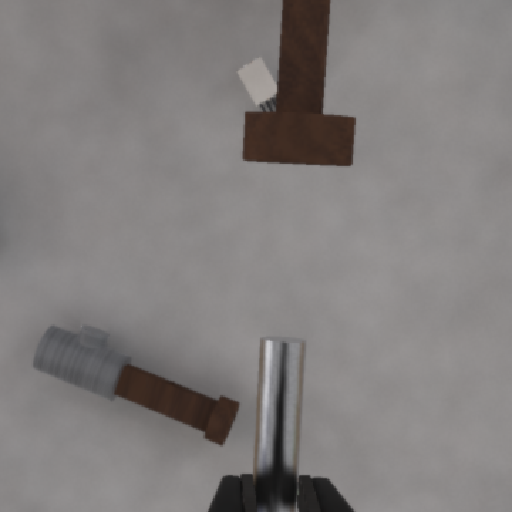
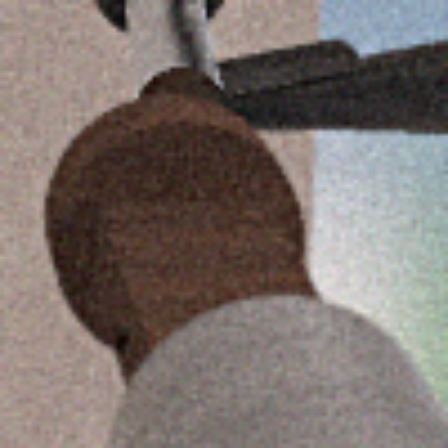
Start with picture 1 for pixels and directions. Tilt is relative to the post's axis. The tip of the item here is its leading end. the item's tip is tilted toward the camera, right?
no

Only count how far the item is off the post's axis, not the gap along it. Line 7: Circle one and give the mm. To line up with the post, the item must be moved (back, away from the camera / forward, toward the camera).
Forward, toward the camera, 2.5 mm

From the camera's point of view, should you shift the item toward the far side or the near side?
The near side
